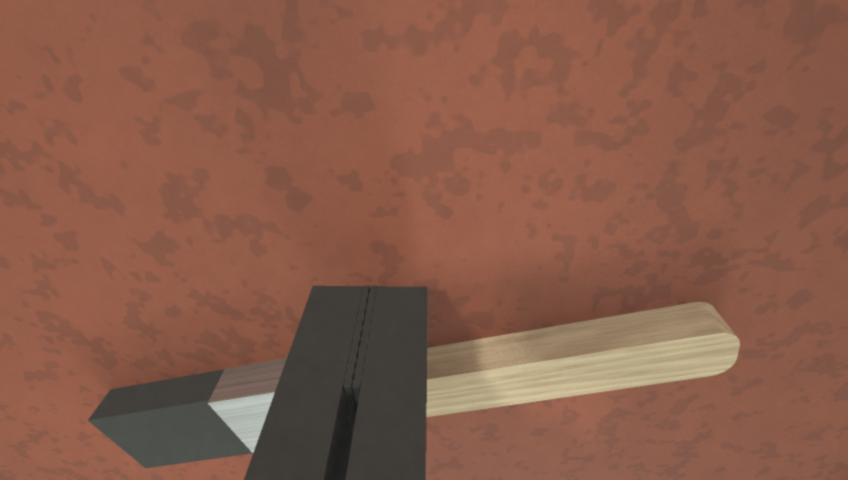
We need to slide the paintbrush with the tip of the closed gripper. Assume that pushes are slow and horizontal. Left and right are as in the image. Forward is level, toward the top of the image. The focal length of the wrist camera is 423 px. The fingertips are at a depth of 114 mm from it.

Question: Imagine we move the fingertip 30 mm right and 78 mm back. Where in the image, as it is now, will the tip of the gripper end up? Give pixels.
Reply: [468, 467]

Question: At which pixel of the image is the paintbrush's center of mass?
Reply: [354, 394]

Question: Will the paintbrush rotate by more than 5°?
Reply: Yes.

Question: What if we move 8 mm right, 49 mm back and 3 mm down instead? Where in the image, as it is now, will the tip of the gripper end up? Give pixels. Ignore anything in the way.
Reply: [406, 411]

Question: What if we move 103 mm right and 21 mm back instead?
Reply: [726, 370]

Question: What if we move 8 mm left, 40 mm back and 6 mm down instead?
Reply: [360, 389]

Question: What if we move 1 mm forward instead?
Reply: [372, 312]
